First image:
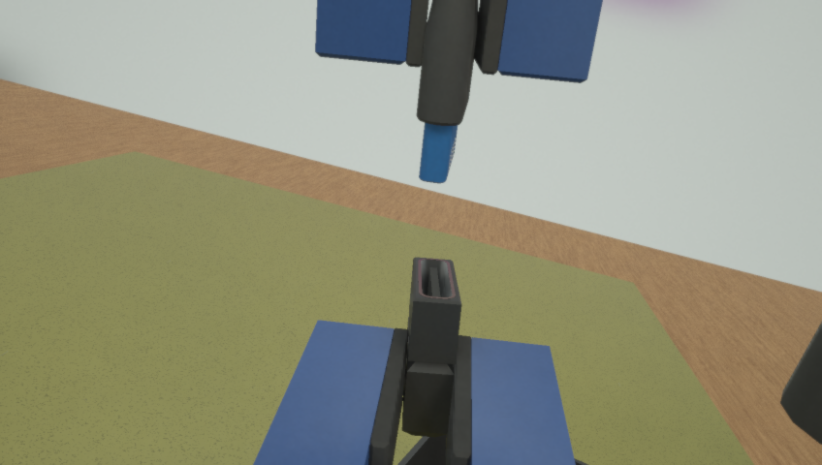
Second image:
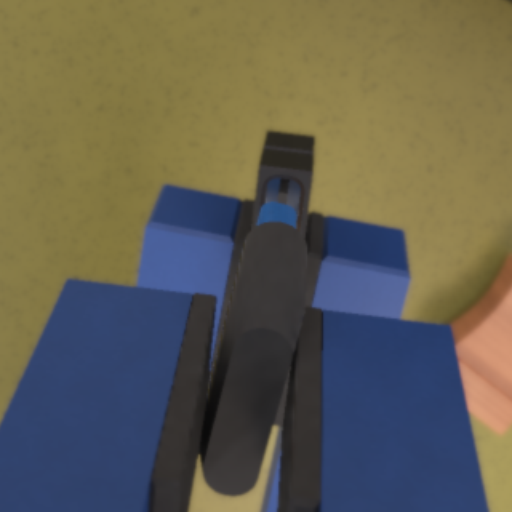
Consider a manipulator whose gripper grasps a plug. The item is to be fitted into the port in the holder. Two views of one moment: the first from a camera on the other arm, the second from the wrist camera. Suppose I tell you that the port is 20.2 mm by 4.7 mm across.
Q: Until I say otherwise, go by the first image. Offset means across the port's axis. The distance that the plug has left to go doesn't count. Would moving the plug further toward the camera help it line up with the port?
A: Yes
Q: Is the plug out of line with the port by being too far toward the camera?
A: No
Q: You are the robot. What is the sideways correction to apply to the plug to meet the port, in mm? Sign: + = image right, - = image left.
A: +1.3 mm
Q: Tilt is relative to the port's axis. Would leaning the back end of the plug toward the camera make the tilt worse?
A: Yes
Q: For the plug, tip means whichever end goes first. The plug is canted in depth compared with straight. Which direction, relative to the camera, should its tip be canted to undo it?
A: Toward the camera
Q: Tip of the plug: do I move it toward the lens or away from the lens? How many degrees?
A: Toward the lens, 8.1°
